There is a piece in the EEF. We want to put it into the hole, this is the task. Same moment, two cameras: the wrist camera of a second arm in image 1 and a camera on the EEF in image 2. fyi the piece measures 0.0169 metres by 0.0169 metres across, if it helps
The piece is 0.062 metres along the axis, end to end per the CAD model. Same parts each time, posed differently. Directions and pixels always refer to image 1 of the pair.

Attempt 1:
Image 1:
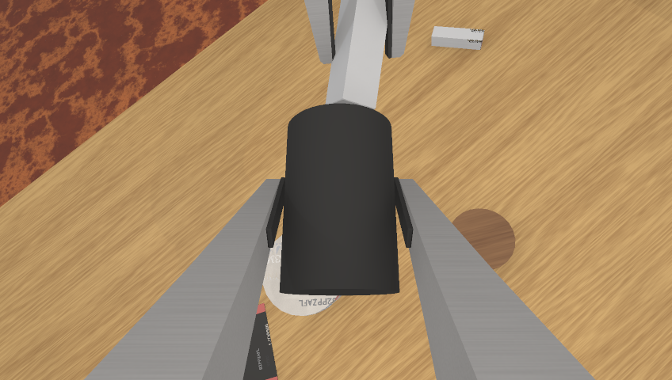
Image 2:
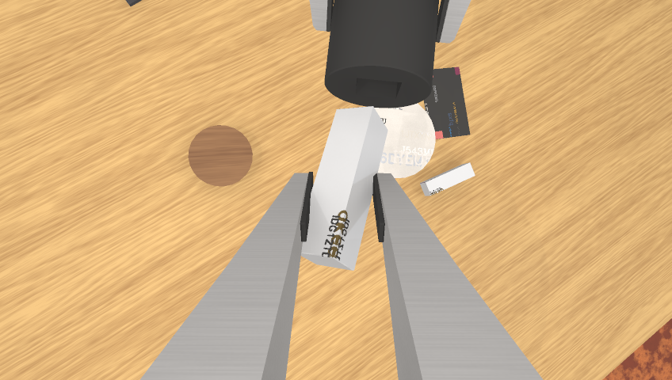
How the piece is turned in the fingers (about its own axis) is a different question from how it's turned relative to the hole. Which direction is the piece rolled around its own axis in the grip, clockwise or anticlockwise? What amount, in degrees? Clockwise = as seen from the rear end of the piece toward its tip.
Anticlockwise, 27.2°
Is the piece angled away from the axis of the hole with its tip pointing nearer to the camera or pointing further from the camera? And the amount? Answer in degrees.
Further, 14.3°

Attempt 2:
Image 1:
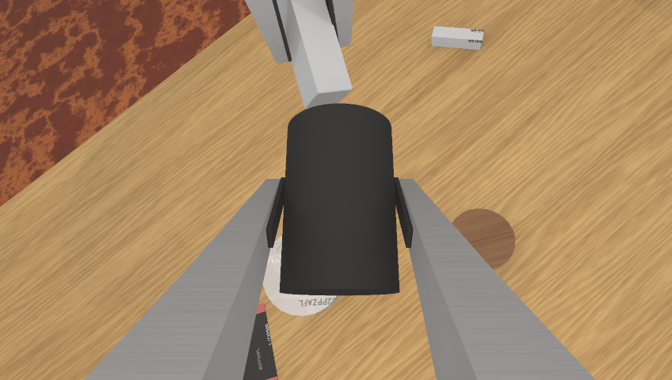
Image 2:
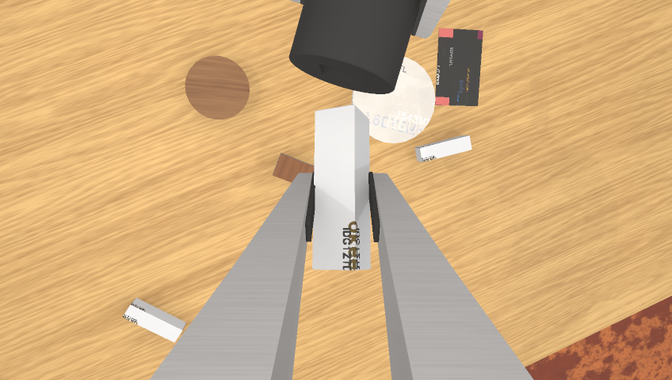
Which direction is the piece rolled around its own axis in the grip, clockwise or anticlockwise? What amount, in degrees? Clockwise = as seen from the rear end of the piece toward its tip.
Anticlockwise, 23.2°
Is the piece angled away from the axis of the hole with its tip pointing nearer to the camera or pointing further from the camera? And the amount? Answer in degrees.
Further, 13.9°

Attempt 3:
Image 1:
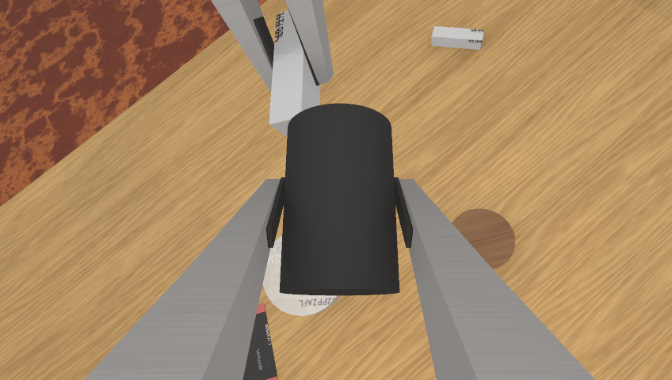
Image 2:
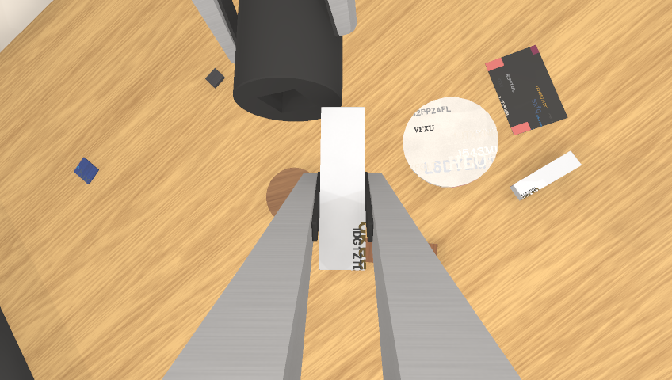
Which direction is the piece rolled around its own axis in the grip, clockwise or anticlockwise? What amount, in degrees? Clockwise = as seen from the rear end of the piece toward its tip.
0.0°
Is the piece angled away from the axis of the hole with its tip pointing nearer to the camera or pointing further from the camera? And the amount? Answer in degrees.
0.0°

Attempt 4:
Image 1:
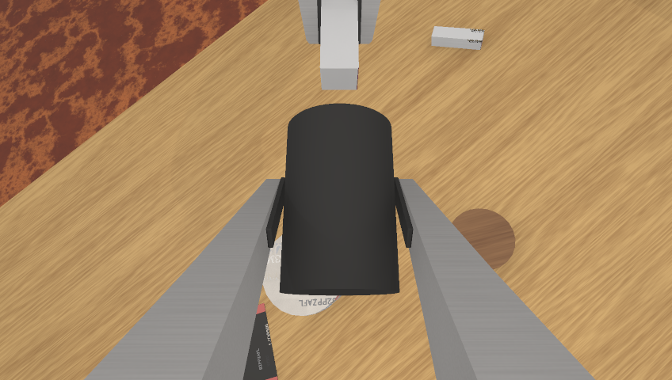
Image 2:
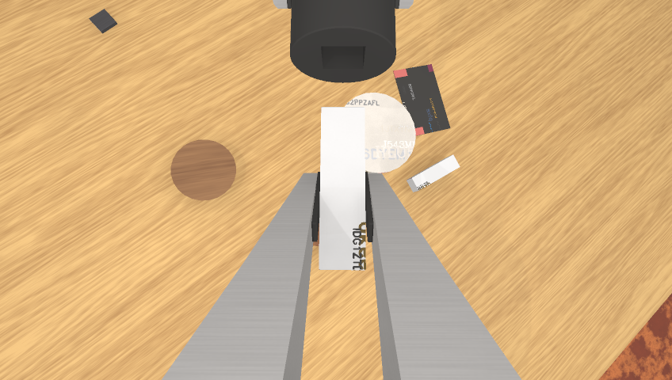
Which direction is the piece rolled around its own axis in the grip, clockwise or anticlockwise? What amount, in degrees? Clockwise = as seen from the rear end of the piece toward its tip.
0.0°
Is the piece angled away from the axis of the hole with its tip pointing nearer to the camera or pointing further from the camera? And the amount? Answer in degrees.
0.0°

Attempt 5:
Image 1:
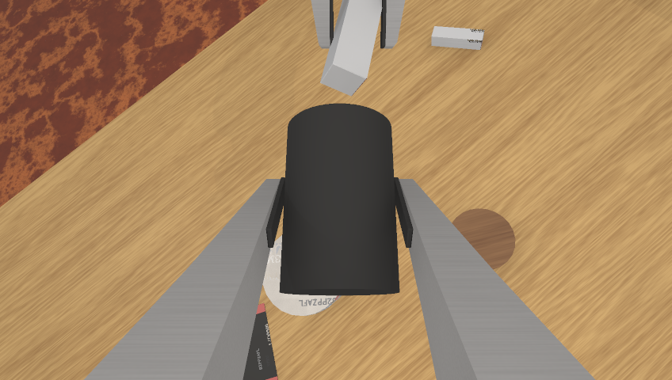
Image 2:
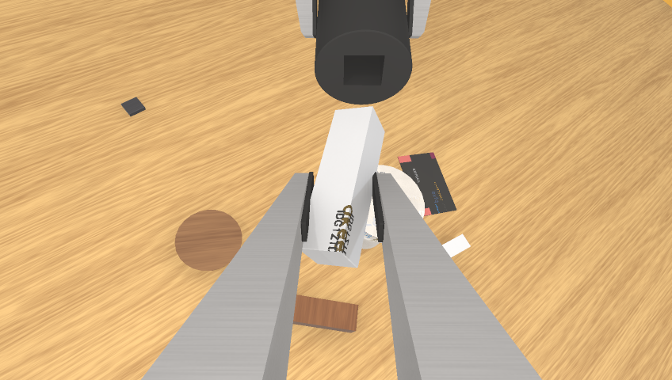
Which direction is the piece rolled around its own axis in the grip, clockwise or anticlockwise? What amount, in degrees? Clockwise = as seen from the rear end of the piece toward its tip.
Anticlockwise, 22.6°
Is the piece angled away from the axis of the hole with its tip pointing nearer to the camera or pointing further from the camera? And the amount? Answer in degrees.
Nearer, 2.4°

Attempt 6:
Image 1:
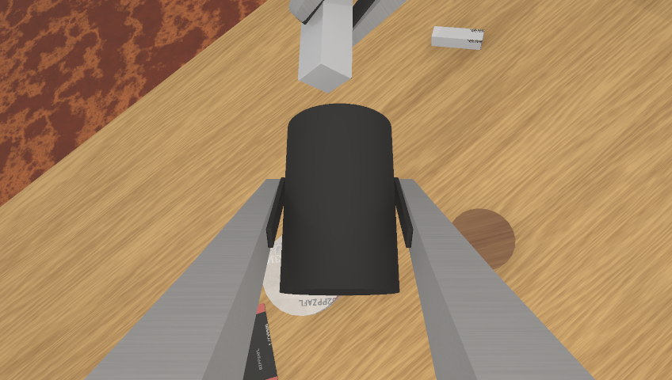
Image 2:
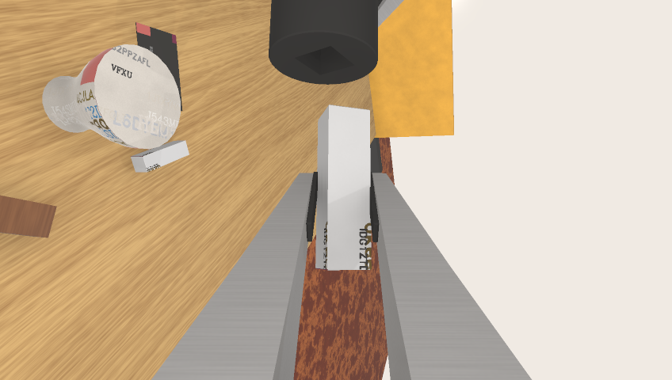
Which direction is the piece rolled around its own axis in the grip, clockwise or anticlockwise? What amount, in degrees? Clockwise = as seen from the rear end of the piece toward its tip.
Clockwise, 17.9°
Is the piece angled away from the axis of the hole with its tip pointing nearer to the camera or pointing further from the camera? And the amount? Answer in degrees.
Further, 1.8°
